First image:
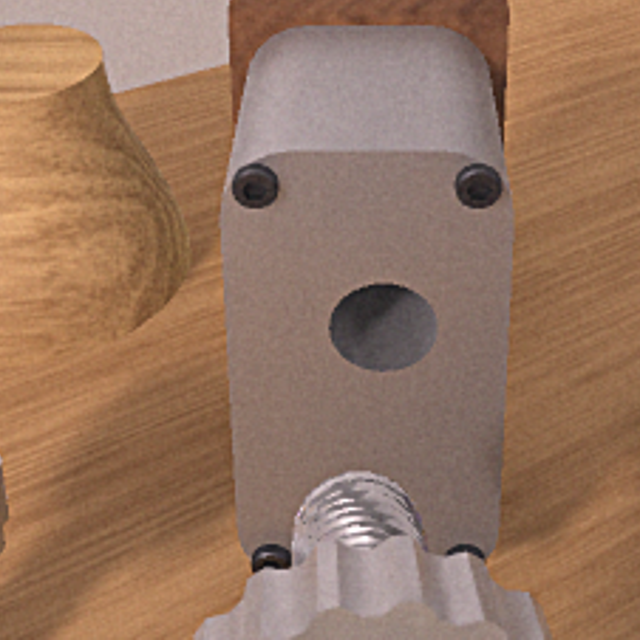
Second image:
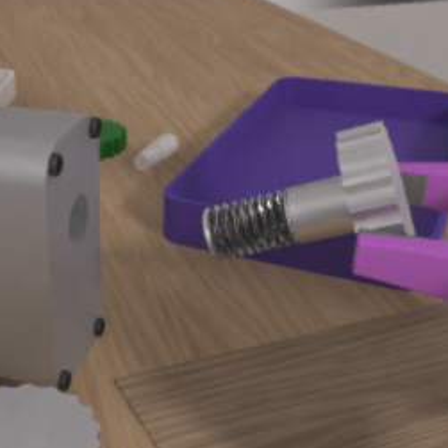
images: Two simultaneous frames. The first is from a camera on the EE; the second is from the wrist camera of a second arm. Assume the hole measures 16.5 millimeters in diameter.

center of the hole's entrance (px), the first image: x=383, y=328
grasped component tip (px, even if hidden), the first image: x=357, y=533
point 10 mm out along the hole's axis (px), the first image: x=383, y=373
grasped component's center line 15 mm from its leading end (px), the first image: x=363, y=599
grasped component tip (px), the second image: x=212, y=234
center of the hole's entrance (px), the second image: x=78, y=220
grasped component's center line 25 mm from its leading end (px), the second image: x=299, y=214
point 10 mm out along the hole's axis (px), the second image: x=109, y=224
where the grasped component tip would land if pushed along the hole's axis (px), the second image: x=74, y=215
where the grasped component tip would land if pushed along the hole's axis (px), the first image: x=361, y=310
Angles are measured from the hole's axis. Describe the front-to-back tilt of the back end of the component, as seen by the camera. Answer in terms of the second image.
Leaning toward the camera
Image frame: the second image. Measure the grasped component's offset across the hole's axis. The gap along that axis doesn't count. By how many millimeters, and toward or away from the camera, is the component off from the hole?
4 mm toward the camera.
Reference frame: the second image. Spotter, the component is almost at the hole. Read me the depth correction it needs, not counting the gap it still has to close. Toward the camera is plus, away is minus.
-4 mm
